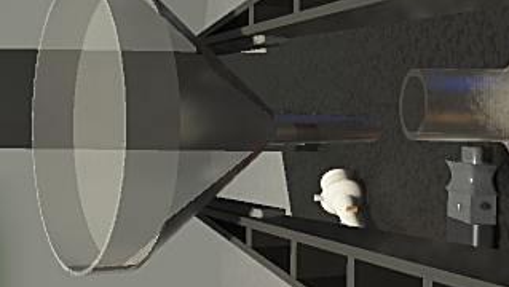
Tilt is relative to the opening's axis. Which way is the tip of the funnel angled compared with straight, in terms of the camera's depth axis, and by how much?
Away from the camera, 21°

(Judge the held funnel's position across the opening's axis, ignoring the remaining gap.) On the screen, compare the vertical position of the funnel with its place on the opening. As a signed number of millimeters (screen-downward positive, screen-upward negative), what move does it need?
-6 mm

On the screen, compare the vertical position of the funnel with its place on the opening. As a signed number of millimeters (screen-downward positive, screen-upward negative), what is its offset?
+6 mm

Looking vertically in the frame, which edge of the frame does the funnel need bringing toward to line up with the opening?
The top edge
